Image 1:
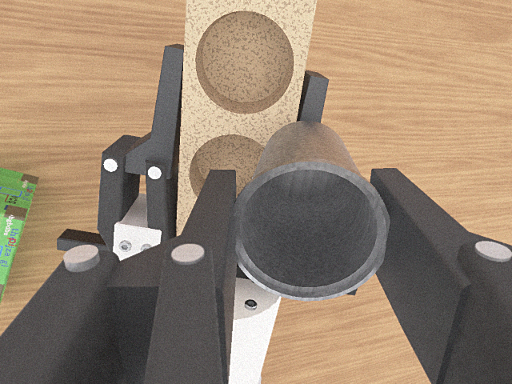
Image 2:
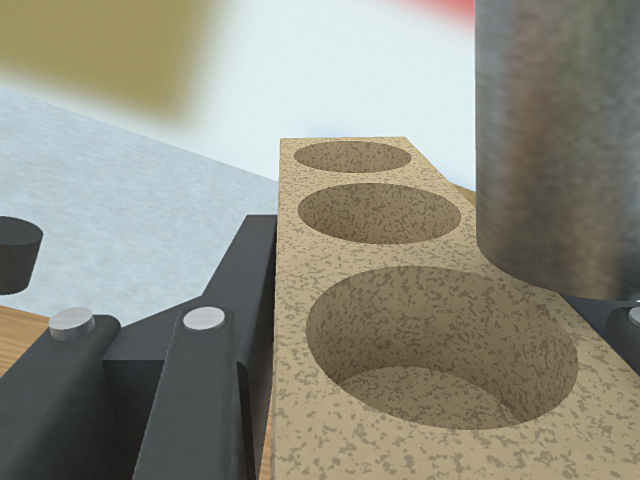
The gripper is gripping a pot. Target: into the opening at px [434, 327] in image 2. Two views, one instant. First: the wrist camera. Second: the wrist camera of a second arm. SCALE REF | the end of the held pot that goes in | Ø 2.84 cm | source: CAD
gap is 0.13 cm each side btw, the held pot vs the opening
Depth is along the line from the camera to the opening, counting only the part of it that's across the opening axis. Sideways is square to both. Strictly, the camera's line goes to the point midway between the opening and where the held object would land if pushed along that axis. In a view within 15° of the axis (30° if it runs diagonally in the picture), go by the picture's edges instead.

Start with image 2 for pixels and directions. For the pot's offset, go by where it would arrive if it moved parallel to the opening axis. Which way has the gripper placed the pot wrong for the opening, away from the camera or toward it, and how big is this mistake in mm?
Away from the camera, 20.5 mm.

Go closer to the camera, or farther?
Closer.

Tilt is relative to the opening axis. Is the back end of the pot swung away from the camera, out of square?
No

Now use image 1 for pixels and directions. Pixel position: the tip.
(304, 162)

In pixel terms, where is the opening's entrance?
(232, 176)

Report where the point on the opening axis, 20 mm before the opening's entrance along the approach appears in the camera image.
(229, 201)

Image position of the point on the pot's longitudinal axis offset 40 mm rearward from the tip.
(306, 220)

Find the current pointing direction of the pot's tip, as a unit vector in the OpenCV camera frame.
[0.10, -0.42, 0.90]

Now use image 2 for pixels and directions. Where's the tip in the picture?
(584, 241)

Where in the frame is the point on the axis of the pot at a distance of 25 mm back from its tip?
(616, 47)

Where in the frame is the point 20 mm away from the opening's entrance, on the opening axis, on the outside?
(455, 166)

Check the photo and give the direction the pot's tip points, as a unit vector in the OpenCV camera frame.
[0.11, 0.88, 0.45]

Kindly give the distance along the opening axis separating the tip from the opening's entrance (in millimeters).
5.7 mm

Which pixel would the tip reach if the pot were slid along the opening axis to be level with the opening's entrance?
(574, 277)

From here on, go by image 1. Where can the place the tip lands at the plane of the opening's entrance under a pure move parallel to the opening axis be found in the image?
(302, 156)

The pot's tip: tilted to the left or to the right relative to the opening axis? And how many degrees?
Right, 6 deg

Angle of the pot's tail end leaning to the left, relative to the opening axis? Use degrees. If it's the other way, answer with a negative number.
6
